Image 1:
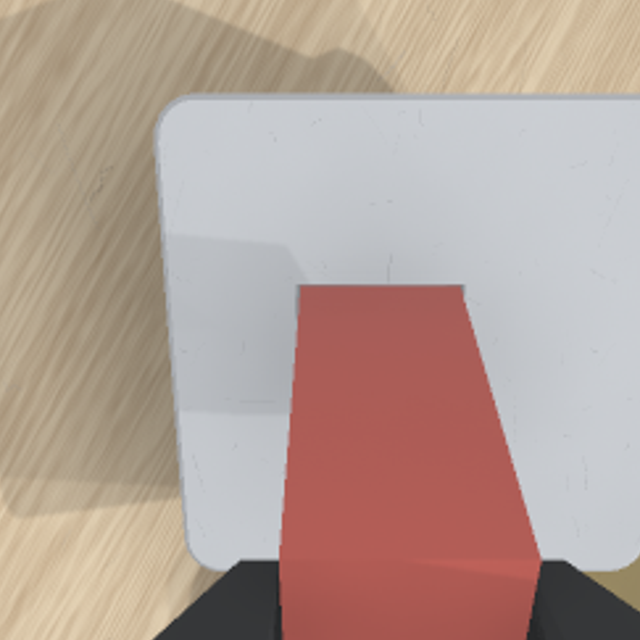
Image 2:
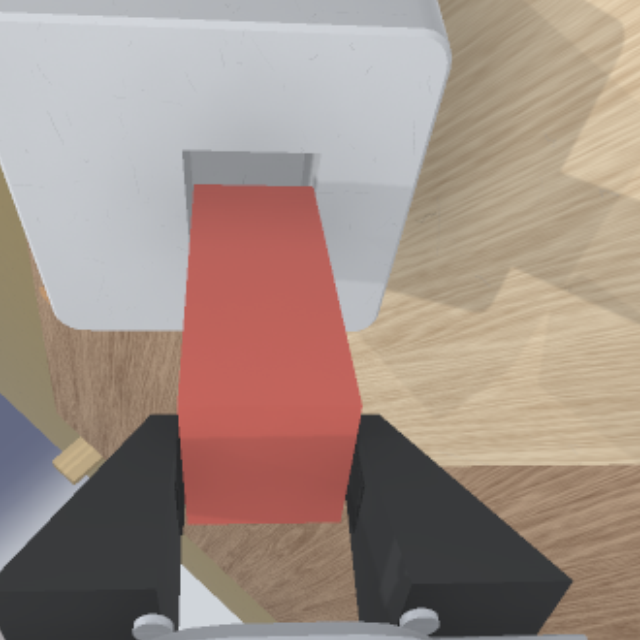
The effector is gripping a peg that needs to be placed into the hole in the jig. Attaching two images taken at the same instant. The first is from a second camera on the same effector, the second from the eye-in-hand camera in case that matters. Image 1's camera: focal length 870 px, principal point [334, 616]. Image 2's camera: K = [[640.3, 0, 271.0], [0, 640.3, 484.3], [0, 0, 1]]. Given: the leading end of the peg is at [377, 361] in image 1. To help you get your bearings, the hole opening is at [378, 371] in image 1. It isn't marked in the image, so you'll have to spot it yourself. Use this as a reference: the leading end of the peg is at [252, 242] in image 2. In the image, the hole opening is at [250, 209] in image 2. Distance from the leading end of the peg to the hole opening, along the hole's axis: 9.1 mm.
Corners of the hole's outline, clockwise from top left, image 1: [295, 284], [464, 284], [454, 452], [298, 452]
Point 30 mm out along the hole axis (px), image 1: [385, 397]
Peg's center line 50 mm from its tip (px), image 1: [388, 487]
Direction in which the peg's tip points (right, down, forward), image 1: [0.00, -0.66, 0.75]
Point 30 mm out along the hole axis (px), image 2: [252, 287]
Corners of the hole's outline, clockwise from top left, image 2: [182, 150], [321, 153], [307, 259], [190, 257]
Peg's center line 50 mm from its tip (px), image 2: [259, 343]
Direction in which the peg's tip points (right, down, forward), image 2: [-0.05, -0.74, 0.68]
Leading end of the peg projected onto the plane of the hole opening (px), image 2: [252, 220]
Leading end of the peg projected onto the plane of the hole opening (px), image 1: [375, 354]
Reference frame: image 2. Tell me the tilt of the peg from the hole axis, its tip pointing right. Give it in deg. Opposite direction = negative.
-1
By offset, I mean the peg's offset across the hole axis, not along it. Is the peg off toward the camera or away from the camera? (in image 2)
away from the camera
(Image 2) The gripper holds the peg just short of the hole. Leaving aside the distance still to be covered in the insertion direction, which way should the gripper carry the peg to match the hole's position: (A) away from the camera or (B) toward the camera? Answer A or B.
B
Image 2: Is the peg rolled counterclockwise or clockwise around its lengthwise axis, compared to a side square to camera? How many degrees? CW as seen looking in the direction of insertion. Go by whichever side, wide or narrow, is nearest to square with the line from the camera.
Clockwise, 5 deg
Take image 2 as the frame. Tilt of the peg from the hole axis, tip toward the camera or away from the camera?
Away
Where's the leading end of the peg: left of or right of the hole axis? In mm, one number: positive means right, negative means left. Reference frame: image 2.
0
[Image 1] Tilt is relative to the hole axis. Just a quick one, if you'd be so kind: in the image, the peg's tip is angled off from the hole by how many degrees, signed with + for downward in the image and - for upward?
-16°
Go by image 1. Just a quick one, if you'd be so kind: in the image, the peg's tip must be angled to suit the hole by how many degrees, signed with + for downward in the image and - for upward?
+16°
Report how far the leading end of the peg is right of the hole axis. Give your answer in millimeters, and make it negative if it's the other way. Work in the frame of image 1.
-1
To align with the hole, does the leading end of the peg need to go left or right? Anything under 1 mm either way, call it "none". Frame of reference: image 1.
none
